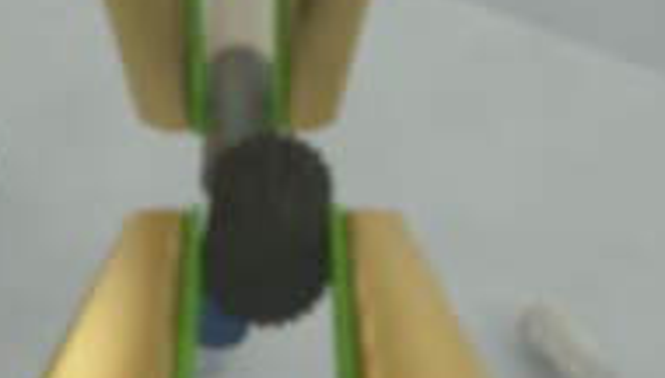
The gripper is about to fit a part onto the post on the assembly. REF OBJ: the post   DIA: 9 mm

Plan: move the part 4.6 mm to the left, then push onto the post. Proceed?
Not yet. Swing the part's back end 2.7 degrees to the right and 4.3 degrees away from the viewer, pivoting on its leading end. Then make that move, and push it straight on.
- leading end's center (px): (272, 184)
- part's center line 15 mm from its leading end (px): (266, 244)
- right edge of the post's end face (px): (272, 180)
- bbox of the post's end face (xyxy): [199, 149, 271, 209]
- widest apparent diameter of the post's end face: 72 px
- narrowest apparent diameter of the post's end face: 61 px
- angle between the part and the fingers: 3.0 degrees
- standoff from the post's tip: 0.8 mm
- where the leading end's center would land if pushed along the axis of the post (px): (272, 180)
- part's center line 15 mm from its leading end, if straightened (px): (272, 252)
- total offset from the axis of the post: 4.6 mm
